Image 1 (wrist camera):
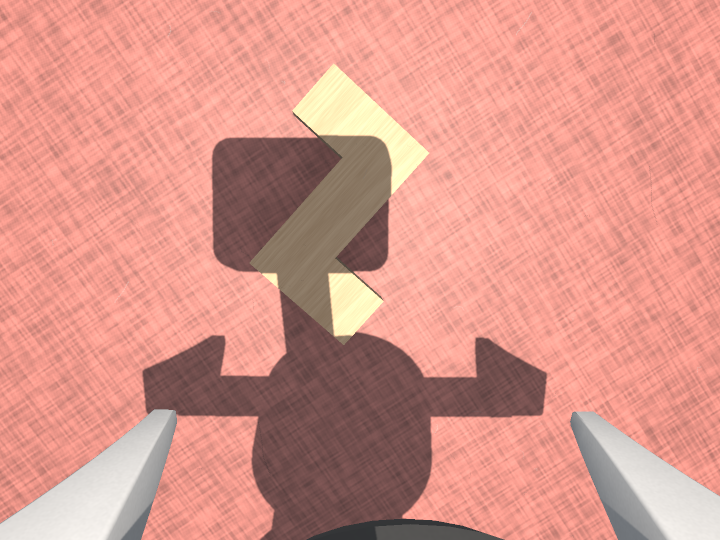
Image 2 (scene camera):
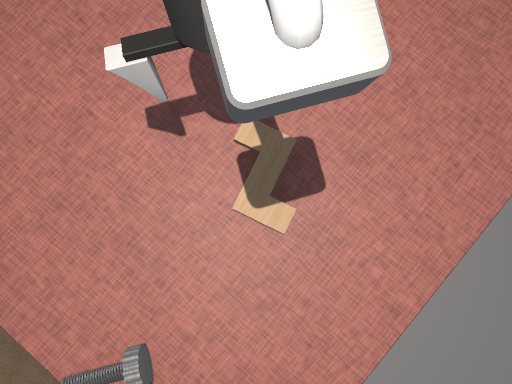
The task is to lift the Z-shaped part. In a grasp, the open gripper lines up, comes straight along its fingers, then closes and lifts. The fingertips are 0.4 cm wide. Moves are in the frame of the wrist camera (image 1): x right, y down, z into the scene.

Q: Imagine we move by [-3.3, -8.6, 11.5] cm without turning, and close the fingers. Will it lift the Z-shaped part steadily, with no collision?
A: No

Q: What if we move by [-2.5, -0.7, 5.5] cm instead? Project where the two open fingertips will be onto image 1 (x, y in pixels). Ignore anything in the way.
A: [157, 352] and [440, 354]

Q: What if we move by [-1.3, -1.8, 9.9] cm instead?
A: [222, 311] and [452, 313]

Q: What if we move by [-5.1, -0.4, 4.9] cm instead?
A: [72, 363] and [366, 365]
